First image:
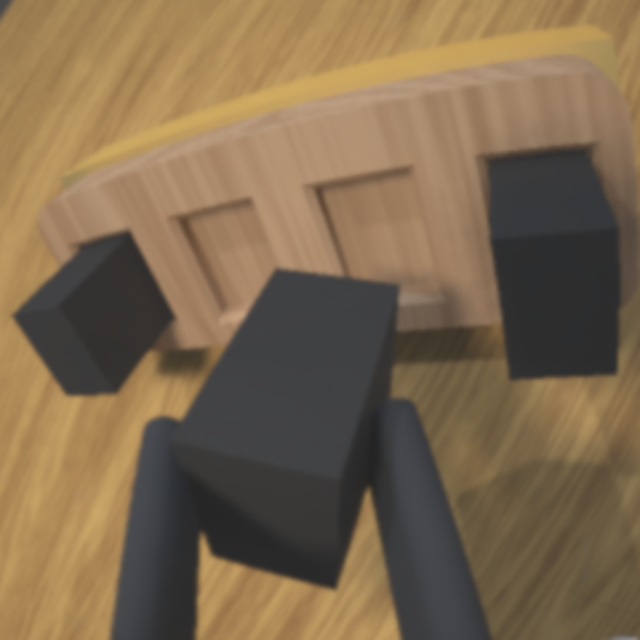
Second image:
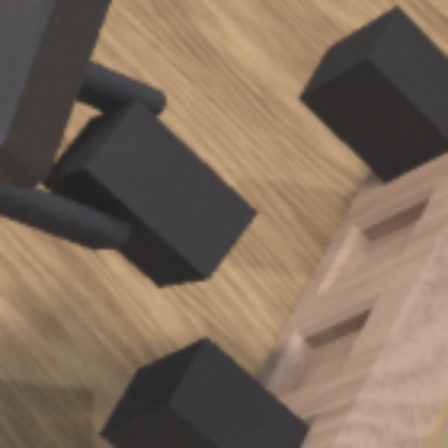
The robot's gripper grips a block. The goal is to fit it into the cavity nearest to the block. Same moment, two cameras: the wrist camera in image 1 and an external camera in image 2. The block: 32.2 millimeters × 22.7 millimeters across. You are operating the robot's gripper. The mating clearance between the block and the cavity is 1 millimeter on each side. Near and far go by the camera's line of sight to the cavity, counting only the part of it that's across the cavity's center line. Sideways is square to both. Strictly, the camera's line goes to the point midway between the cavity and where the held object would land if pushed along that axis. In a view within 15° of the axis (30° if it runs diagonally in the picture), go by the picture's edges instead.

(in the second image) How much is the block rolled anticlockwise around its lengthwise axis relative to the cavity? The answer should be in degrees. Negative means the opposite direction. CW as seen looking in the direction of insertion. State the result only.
-16.7
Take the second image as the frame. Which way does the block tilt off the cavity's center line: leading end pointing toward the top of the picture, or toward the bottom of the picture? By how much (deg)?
0.0 degrees
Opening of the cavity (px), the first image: [377, 243]
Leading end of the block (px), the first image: [337, 344]
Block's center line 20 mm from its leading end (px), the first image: [307, 419]
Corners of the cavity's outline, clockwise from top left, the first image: [311, 191], [408, 173], [438, 295], [350, 304]
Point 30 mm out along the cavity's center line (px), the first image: [350, 312]
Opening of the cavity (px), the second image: [317, 350]
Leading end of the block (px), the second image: [207, 251]
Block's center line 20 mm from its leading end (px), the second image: [151, 199]
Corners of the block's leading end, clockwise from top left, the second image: [206, 223], [259, 212], [209, 280], [158, 288]
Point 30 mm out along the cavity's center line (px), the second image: [237, 278]
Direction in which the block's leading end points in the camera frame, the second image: [0.68, 0.60, 0.42]
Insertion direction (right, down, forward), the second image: [0.68, 0.60, 0.42]
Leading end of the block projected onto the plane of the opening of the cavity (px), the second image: [317, 350]
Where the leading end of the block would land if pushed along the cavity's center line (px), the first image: [377, 243]
